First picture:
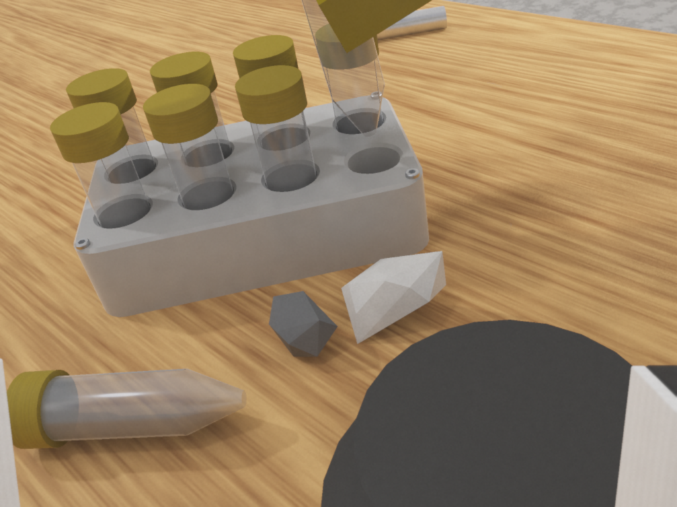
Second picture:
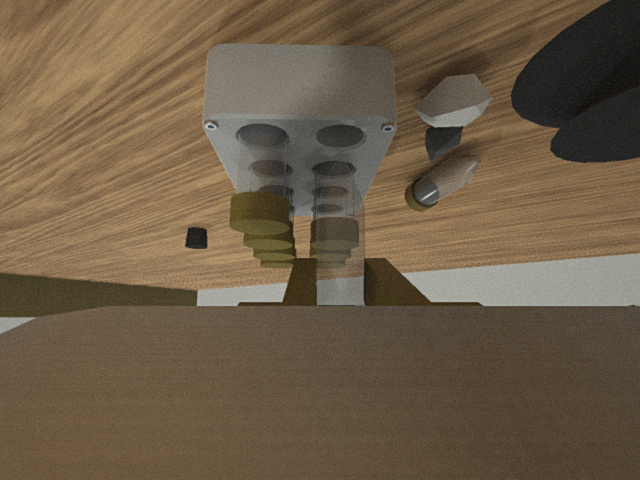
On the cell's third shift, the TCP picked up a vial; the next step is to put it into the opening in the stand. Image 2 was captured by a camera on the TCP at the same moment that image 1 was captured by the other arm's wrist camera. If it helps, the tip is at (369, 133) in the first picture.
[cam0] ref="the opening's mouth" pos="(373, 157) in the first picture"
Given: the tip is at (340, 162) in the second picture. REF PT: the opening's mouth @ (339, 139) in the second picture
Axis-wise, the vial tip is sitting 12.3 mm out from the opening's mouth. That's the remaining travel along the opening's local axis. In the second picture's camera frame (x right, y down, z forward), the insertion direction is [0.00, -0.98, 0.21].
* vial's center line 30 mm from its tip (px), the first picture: (351, 68)
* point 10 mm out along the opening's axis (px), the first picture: (370, 137)
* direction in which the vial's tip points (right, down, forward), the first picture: [0.26, 0.75, 0.60]
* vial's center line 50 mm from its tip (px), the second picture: (340, 267)
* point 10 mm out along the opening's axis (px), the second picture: (339, 158)
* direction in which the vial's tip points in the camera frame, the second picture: [0.01, -0.99, 0.10]
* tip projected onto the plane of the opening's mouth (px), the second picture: (340, 139)
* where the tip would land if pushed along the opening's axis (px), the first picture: (373, 158)
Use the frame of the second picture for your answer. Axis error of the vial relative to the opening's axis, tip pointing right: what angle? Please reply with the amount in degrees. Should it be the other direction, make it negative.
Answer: 0.6
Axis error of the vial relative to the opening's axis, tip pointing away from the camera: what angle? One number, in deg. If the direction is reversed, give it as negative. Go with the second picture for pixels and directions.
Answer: -6.6
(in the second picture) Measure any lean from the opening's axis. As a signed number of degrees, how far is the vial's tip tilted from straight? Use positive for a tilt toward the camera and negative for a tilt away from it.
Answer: +6.6°
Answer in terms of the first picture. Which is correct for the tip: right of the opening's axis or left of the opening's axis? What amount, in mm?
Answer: 0.0 mm
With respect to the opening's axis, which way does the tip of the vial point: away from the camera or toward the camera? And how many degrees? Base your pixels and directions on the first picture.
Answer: away, 0.7°
